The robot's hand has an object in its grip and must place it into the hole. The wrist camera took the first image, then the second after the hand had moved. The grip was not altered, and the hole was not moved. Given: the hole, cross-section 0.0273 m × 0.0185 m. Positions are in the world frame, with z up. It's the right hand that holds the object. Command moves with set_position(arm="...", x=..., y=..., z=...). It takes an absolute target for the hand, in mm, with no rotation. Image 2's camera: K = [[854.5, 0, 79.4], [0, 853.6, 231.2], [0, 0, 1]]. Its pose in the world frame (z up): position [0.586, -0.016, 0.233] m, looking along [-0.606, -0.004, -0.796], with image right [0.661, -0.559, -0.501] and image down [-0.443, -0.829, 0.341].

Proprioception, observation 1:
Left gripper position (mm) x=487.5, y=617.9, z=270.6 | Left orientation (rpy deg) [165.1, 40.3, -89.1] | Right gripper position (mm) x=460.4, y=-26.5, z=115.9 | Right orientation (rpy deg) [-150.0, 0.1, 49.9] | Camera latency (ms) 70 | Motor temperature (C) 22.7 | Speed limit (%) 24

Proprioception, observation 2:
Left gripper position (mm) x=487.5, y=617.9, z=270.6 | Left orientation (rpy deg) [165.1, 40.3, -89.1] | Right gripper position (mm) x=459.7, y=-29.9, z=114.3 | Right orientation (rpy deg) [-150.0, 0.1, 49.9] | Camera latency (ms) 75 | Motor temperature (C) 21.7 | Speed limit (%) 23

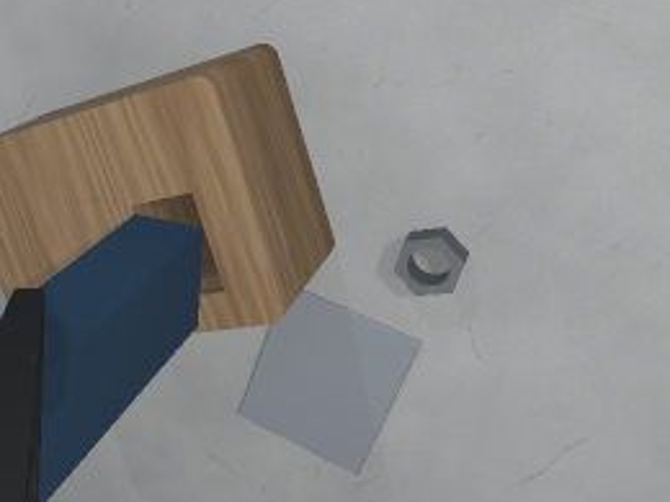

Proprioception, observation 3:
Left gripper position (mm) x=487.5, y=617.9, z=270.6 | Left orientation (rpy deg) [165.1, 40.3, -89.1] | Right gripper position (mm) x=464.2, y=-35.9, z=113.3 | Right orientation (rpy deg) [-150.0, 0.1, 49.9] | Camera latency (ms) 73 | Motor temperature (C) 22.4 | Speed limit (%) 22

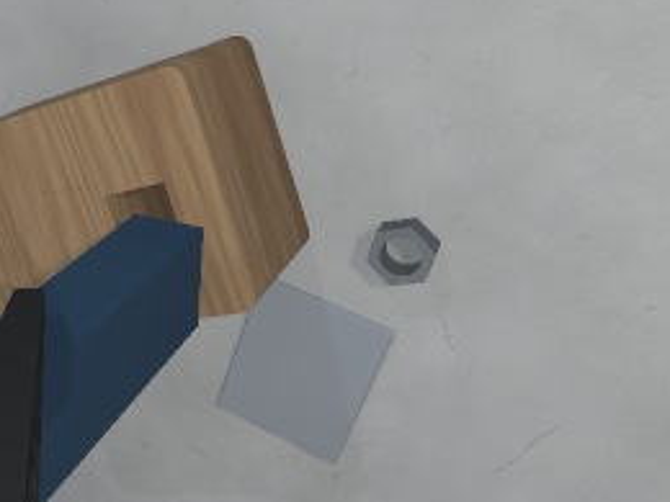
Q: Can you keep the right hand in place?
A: set_position(arm="right", x=464.2, y=-35.9, z=113.3)
